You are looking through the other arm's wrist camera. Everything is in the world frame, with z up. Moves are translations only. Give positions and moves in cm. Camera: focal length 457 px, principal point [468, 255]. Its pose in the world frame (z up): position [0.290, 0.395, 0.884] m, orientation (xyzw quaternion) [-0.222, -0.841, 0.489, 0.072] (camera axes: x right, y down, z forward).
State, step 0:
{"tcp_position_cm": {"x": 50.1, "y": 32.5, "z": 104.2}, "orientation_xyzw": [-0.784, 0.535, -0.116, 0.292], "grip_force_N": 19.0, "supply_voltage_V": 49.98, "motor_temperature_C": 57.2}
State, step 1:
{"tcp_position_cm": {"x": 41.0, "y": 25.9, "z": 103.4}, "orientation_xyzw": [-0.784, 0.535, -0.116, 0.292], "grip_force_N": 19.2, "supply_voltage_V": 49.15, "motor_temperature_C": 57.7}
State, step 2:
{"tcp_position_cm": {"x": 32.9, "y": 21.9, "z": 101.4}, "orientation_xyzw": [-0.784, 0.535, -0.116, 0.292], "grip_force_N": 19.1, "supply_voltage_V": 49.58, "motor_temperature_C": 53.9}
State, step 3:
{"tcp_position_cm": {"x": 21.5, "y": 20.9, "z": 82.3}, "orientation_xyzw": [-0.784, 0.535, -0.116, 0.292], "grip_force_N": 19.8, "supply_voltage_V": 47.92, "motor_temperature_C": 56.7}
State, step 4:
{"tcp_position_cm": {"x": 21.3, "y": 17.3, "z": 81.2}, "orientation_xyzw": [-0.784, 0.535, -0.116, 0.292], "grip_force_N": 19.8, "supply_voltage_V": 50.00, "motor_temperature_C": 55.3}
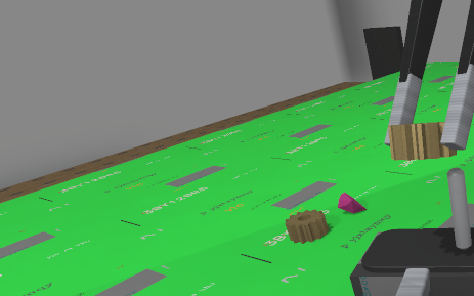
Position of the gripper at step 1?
{"x": 41.0, "y": 25.9, "z": 103.4}
